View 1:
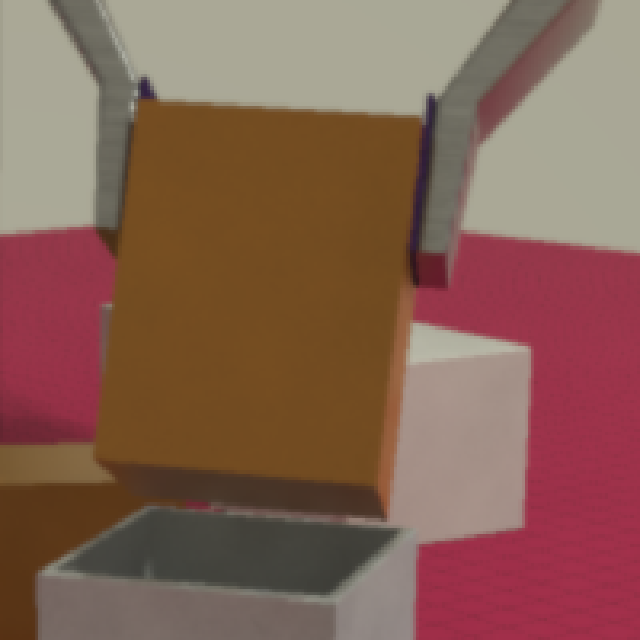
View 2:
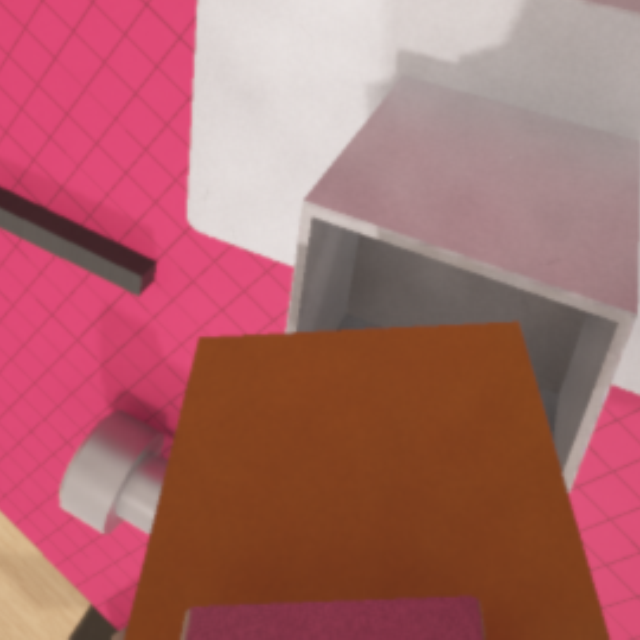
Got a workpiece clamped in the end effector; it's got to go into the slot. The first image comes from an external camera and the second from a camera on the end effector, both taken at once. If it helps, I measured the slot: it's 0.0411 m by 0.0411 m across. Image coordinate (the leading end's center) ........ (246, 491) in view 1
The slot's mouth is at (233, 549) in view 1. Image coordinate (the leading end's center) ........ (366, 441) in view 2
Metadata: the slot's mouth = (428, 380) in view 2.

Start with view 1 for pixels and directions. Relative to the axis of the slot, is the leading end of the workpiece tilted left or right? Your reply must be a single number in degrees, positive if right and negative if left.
-6
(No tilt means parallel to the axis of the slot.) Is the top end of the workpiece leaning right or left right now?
Right
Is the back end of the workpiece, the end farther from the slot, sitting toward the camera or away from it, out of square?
Away from it
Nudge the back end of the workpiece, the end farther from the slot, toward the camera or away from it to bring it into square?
Toward the camera
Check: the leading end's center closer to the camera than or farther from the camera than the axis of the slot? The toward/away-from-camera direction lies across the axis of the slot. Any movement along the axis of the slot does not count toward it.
Closer
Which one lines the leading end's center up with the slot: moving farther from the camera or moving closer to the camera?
Farther
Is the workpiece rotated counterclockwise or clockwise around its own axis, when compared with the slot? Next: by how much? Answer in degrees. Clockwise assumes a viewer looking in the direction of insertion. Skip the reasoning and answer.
Counterclockwise, 11°
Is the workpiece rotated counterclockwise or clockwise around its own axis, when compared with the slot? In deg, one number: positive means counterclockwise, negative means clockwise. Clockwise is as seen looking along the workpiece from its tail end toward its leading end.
11
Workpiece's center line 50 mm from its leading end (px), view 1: (288, 153)
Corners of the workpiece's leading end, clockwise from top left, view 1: (92, 459), (376, 486), (387, 521), (134, 495)
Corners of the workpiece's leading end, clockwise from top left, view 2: (198, 336), (518, 321), (510, 530), (238, 541)
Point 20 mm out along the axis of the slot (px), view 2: (384, 503)
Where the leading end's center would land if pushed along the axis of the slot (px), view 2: (389, 385)
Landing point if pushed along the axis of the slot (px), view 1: (245, 559)
